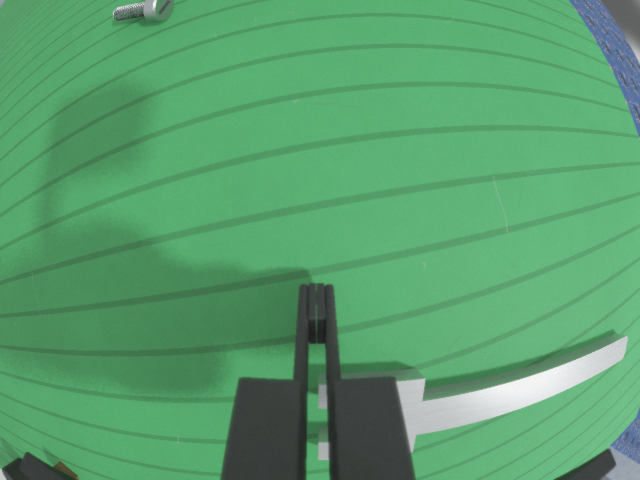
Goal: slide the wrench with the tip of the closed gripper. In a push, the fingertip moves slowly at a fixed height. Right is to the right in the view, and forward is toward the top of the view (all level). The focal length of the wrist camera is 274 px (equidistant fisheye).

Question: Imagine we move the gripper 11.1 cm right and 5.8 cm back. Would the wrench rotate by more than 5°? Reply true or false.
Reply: false

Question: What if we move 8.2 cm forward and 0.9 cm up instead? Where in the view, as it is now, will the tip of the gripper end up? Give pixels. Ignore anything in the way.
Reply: (317, 70)

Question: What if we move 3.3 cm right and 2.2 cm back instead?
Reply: (405, 351)

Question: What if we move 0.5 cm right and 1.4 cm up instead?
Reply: (332, 305)

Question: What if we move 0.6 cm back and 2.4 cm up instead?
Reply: (316, 333)
